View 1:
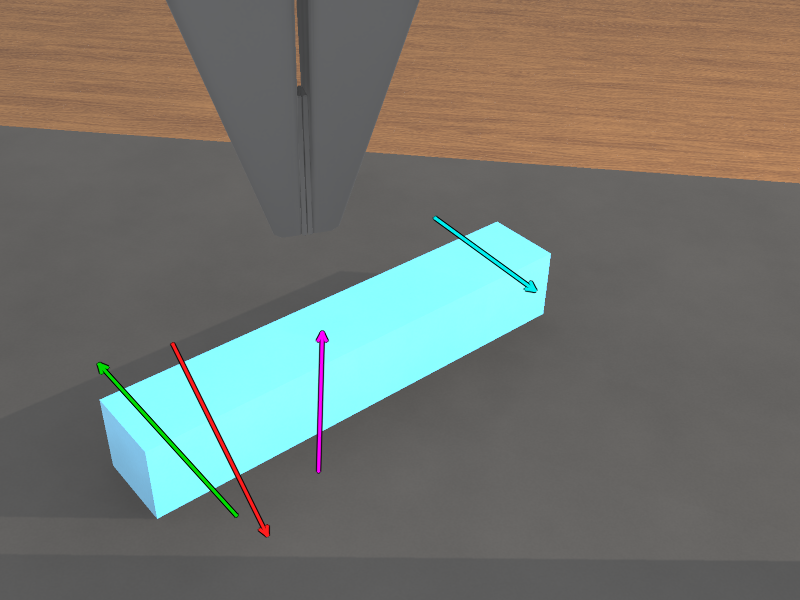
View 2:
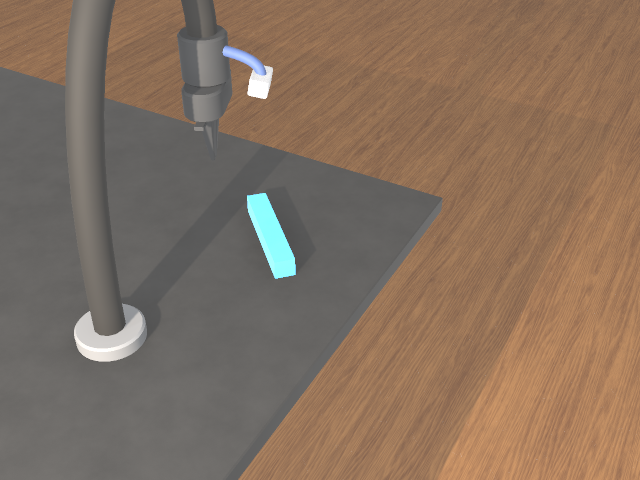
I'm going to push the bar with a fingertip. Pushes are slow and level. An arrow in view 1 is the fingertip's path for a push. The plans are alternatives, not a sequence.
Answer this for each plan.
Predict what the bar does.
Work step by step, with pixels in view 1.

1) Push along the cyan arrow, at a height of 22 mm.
Center of mass: (348, 351)
Path: (435, 217) to (534, 290)
Looking along the push, its line passes 75 mm left of the center of mass.
Pushing on the left turns it clockwise.
Answer: It slides, and turns clockwise by about 20° (seen from above).

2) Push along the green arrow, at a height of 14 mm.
Center of mass: (348, 351)
Path: (236, 515) to (99, 364)
Looking along the push, its line passes 74 mm left of the center of mass.
Pushing on the left turns it clockwise.
Answer: It slides, and turns clockwise by about 35° (seen from above).

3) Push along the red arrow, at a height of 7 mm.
Center of mass: (348, 351)
Path: (172, 343) to (267, 535)
Looking along the push, its line passes 55 mm right of the center of mass.
Pushing on the right turns it counterclockwise.
Answer: It slides, and turns counterclockwise by about 35° (seen from above).
